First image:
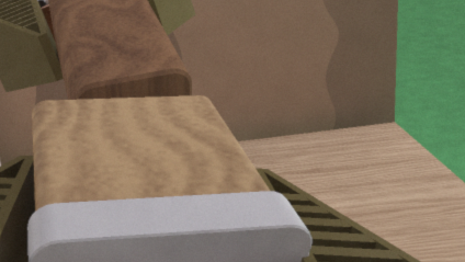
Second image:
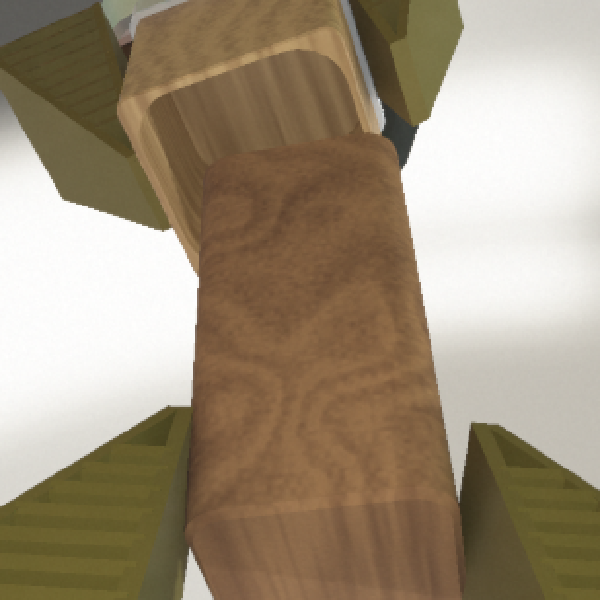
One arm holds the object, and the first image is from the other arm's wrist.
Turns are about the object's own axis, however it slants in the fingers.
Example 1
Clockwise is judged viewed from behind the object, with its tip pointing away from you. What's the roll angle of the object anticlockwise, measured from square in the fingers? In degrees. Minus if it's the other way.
12
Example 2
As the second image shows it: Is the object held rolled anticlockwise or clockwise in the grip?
anticlockwise
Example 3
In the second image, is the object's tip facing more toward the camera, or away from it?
away
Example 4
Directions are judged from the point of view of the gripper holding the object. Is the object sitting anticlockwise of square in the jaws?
yes
